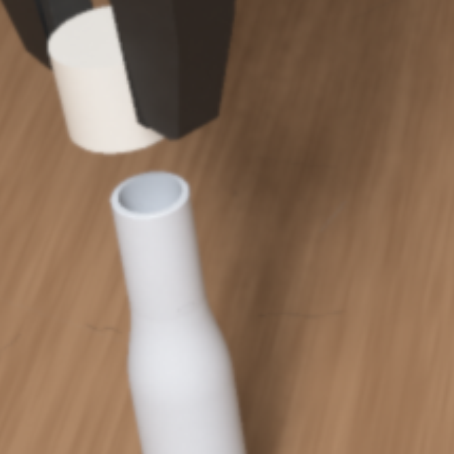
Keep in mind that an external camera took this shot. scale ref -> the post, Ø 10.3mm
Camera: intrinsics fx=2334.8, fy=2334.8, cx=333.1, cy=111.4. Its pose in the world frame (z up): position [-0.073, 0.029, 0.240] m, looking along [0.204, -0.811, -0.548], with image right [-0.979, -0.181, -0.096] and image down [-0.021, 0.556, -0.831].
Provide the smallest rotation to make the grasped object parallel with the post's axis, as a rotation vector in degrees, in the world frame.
[0, -3, 0]
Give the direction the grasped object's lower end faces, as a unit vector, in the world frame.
[-0.05, 0.00, -1.00]
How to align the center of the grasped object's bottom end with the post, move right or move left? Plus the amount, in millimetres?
Right, 1.4 mm
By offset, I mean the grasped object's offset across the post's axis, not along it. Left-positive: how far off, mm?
1.4 mm
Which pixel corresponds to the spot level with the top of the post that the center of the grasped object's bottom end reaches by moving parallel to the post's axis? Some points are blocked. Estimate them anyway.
(139,195)
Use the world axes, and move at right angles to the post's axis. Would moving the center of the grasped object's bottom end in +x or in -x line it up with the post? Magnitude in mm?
-x, 1.3 mm
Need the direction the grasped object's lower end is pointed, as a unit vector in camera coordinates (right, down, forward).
[0.14, 0.83, 0.54]
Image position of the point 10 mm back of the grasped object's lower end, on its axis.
(111,55)
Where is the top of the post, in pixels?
(150,193)
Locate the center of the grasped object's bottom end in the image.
(126,121)
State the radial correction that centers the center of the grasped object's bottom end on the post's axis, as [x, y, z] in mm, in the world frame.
[-1.3, -0.5, 0.0]
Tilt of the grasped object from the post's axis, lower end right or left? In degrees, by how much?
Right, 2°
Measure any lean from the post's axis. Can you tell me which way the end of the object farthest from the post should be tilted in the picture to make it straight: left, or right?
Right
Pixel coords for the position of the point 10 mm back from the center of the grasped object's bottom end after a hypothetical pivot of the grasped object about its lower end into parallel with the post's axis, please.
(115,55)
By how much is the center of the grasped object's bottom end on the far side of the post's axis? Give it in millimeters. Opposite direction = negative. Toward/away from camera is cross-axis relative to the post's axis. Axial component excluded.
-0.1
